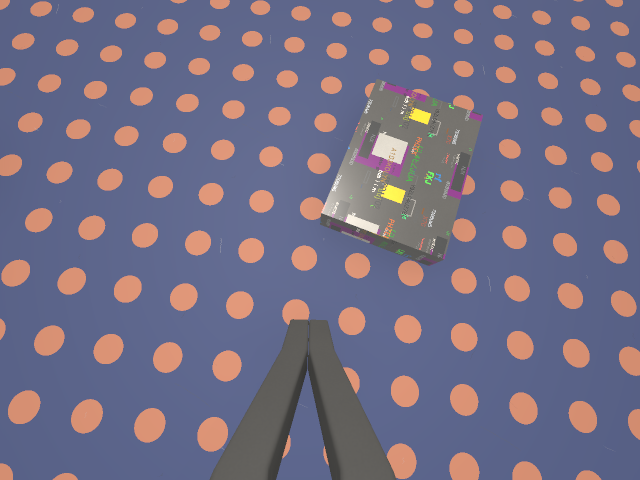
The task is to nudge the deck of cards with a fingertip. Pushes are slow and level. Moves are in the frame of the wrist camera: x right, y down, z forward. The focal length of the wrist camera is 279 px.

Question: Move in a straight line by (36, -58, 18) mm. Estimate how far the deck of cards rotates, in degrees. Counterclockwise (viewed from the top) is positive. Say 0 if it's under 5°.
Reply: 0
